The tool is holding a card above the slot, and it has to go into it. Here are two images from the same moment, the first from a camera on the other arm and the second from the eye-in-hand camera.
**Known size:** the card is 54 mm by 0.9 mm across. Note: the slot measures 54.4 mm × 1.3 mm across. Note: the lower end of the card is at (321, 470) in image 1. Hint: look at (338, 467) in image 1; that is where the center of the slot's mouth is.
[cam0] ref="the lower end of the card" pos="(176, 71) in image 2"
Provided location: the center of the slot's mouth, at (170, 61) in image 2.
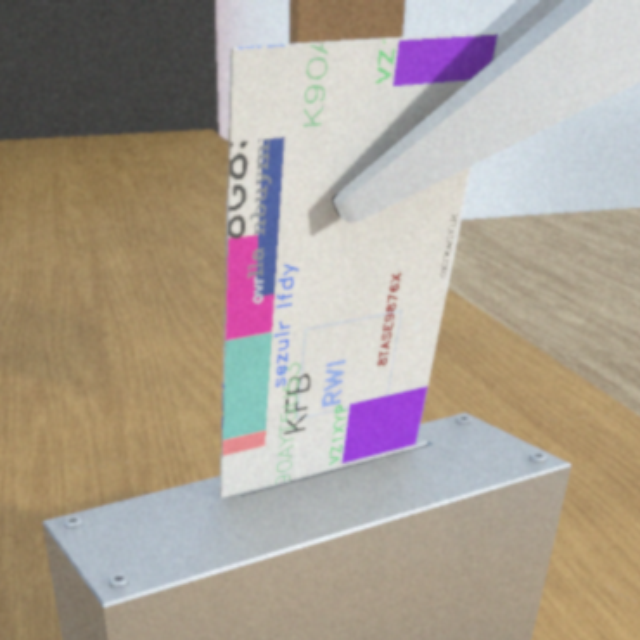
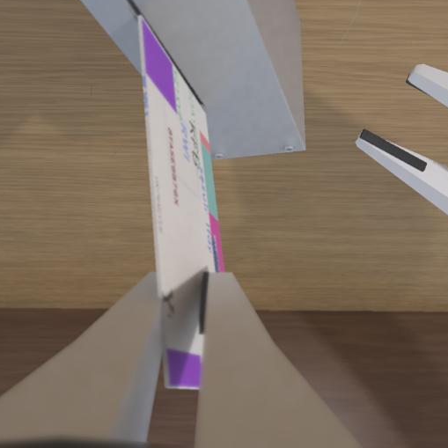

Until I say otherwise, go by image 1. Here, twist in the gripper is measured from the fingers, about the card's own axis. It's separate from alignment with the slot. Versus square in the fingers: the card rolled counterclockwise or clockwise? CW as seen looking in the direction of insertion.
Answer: counterclockwise
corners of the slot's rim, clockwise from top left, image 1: (242, 491), (423, 443), (427, 444), (244, 494)
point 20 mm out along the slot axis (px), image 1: (343, 386)
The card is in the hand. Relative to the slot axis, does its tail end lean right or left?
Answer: right
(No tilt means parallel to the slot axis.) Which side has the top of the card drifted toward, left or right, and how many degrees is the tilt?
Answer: Right, 3.8°
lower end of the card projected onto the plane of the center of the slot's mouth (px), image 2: (176, 70)
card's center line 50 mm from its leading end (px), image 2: (193, 239)
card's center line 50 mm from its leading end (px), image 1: (347, 256)
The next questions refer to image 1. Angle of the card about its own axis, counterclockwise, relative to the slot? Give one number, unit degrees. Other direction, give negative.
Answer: -1.2
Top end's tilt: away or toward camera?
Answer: toward
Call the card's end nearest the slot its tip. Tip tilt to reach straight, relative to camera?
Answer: 6.3° toward the camera.
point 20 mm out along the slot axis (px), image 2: (166, 126)
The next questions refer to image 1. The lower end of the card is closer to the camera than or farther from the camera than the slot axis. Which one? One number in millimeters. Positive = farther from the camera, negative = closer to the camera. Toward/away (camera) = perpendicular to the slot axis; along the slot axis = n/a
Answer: -2.9
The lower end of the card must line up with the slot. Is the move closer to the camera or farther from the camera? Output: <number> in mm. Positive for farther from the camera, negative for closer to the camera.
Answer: +2.9
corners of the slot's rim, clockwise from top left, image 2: (126, 3), (132, 2), (202, 104), (198, 105)
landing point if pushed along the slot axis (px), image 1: (321, 472)
